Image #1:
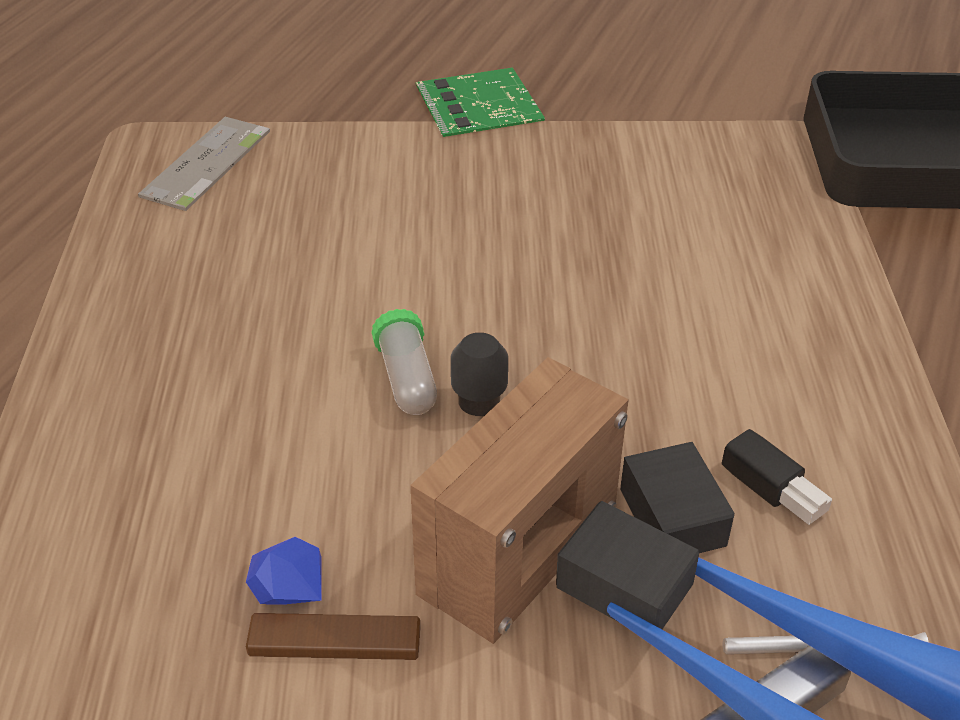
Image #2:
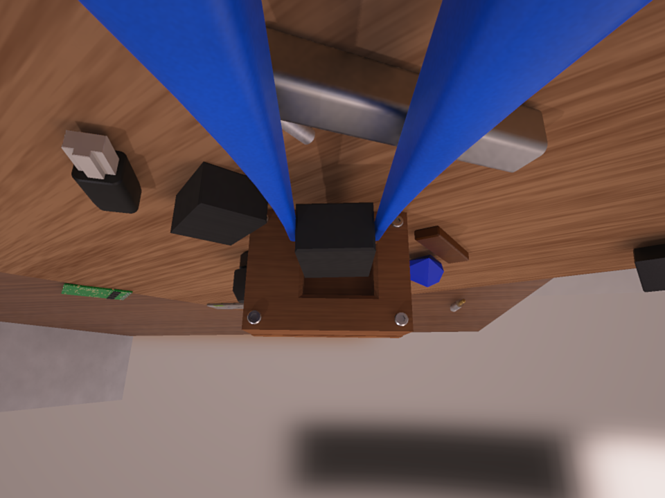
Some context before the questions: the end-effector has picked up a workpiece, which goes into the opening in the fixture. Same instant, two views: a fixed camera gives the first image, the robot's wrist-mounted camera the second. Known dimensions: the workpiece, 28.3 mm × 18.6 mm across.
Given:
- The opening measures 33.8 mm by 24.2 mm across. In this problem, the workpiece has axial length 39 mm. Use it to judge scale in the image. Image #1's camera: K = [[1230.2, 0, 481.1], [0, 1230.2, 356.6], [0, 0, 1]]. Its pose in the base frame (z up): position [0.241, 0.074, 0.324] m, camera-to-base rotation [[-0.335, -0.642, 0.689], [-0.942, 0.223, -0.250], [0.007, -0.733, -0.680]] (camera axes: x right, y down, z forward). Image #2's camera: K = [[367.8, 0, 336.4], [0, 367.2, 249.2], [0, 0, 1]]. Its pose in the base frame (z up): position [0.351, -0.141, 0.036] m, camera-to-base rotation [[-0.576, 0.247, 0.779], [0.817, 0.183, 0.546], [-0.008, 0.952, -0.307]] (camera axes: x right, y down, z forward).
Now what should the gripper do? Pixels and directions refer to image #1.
Swing the workpiece's rear end 2° toward the bottom of the picture, pivoting on its leading end. Move the workpiece 0.0034 m toward the viewer. Then guide it straight in.
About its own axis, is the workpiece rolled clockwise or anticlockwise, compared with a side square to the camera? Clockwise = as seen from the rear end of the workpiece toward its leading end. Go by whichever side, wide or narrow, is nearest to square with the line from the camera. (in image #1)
Clockwise
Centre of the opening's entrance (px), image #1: [554, 527]
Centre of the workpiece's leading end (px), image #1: [577, 542]
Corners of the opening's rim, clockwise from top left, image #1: [583, 475], [579, 520], [524, 580], [526, 535]
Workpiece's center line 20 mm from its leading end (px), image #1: [627, 569]
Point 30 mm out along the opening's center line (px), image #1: [627, 570]
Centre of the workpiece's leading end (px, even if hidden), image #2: [336, 257]
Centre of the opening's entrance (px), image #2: [338, 269]
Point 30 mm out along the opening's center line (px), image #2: [342, 250]
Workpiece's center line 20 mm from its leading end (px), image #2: [335, 243]
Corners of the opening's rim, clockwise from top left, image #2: [304, 244], [373, 245], [374, 294], [302, 293]
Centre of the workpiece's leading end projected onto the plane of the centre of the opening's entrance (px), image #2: [335, 263]
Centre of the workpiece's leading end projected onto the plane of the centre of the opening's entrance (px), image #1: [556, 530]
